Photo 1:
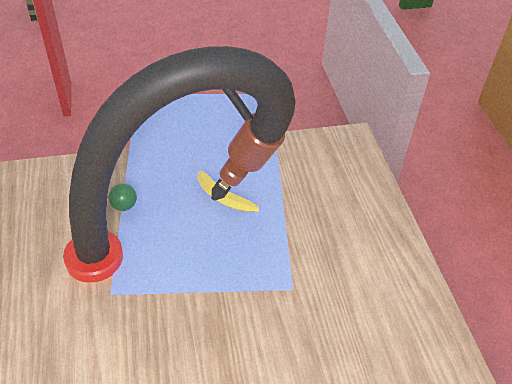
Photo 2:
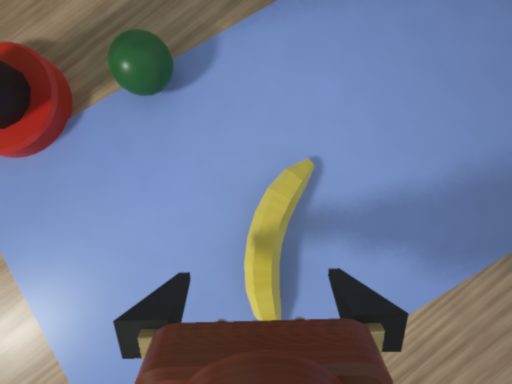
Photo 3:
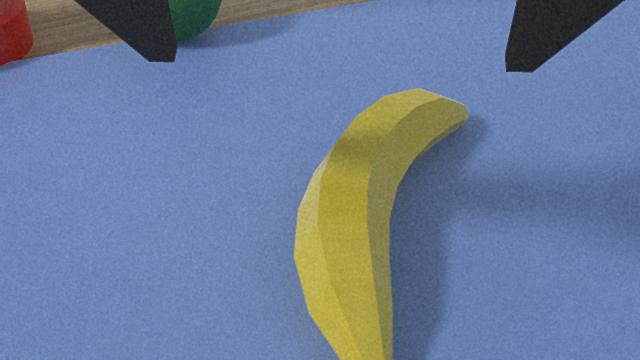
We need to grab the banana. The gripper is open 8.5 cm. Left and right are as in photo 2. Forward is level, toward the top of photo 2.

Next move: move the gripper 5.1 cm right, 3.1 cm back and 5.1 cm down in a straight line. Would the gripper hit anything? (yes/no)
yes
